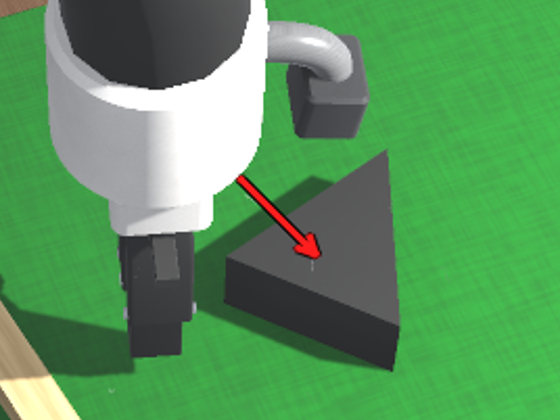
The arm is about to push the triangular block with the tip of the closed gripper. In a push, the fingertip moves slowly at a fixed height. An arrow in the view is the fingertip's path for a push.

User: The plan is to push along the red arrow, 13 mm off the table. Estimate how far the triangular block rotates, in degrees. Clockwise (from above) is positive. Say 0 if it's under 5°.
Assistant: 0
